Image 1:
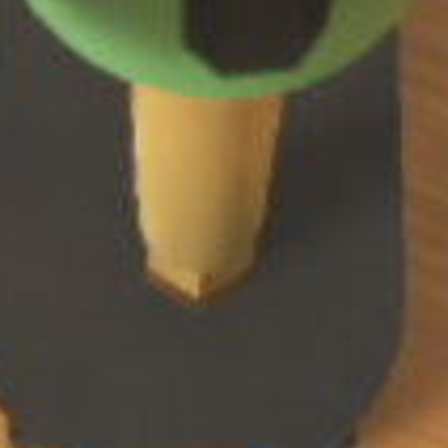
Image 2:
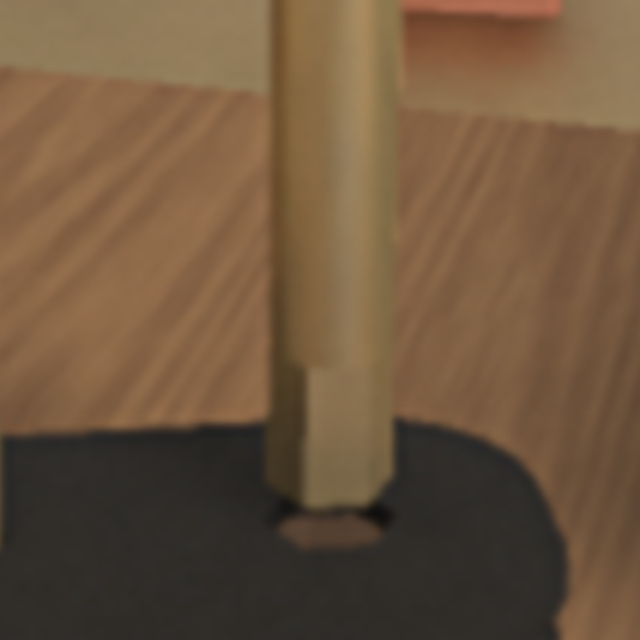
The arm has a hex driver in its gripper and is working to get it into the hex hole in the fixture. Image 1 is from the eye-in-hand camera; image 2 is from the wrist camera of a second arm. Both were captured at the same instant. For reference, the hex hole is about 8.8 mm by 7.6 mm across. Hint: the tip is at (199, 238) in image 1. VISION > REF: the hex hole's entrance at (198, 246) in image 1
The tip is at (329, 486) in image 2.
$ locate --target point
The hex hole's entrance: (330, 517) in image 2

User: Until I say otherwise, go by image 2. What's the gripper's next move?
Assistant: It's lined up and straight, so guide it straight in.
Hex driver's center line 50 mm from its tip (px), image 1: (210, 36)
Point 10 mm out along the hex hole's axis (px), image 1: (200, 216)
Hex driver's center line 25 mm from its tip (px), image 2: (334, 118)
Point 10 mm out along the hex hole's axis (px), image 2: (332, 374)
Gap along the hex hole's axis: 2 mm
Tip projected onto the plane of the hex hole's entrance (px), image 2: (328, 517)
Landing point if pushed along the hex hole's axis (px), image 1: (198, 244)

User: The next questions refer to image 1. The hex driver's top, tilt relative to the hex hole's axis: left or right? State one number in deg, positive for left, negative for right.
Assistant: 0
